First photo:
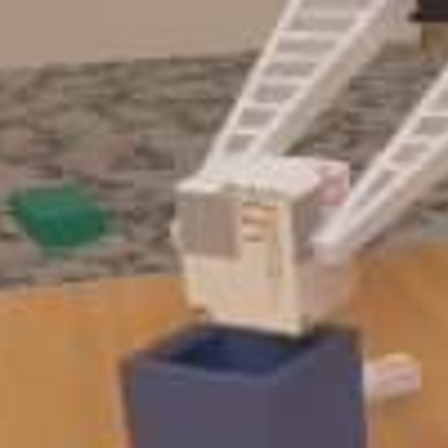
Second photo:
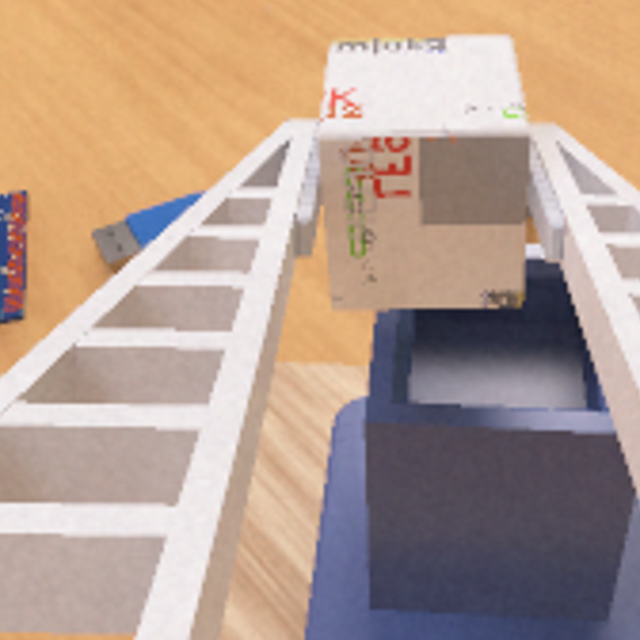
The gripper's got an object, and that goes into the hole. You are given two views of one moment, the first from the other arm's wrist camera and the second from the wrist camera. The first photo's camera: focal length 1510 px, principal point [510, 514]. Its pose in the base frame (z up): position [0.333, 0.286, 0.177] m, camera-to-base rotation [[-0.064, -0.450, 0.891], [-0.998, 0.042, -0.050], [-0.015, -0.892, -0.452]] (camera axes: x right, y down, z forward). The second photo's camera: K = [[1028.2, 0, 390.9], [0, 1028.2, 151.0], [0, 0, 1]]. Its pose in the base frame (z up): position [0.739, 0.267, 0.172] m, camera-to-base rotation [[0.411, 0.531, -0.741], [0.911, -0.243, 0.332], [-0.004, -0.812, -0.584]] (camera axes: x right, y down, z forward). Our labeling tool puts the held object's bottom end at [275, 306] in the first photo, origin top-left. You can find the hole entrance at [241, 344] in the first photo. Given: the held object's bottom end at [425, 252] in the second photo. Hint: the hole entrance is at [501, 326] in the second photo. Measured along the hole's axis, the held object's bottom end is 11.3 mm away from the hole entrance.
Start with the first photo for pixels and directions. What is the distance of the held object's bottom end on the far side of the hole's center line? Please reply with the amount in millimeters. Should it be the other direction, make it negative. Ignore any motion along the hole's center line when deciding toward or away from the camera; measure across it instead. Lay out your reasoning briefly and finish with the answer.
The first photo: lower end at [275, 306], hole at [241, 344]
The second photo: lower end at [425, 252], hole at [501, 326]
Let g be the gap along the axis, d the offset away from the first photo's camera, and s the offset to the right in the first photo
s ≈ 7.9 mm
In the first photo it looks 7.5 mm out along the axis: 0.94 g + 0.34 d = 7.5
In the second photo it looks 9.4 mm out along the axis: 0.71 g - 0.55 d - 0.45 s = 9.4
Solving: g = 11.2 mm, d = -9.0 mm
So: -9.0
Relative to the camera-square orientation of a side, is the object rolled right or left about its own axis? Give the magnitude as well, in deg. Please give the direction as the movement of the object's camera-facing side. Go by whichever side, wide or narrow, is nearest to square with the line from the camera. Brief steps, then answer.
Across its lower end, its midline runs from [224, 298] to [326, 313]
Square to the camera, that would run from [216, 310] to [333, 302]
So it's rolled about 31° left
So: 31° left
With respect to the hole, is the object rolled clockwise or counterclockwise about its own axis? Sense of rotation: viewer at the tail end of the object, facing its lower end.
counterclockwise
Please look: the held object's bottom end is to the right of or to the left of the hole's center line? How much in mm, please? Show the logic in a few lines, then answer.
Lower end at [275, 306], hole at [241, 344]
Gap along the axis ≈ 11.3 mm
Pushed straight in, it lands at [279, 356]
Its miss has a component of 36.8 px right
Scale that way ≈ 4.69 px/mm
Offset = 36.8 / 4.69 = 7.8 mm
So: 7.8 mm right
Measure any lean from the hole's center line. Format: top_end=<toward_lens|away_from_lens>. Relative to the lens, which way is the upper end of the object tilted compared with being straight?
top_end=toward_lens
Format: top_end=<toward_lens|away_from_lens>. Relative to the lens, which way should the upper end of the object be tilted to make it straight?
top_end=away_from_lens
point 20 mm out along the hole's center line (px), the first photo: [232, 255]
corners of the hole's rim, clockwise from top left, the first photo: [153, 357], [224, 317], [326, 332], [260, 374]
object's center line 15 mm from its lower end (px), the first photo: [268, 237]
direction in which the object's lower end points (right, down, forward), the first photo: [0.01, 0.87, 0.50]
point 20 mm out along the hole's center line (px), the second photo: [510, 221]
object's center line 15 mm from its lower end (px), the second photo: [423, 166]
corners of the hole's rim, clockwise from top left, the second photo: [414, 261], [585, 268], [603, 401], [406, 392]
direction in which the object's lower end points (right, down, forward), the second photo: [0.03, 0.84, 0.54]
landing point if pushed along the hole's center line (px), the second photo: [424, 308]
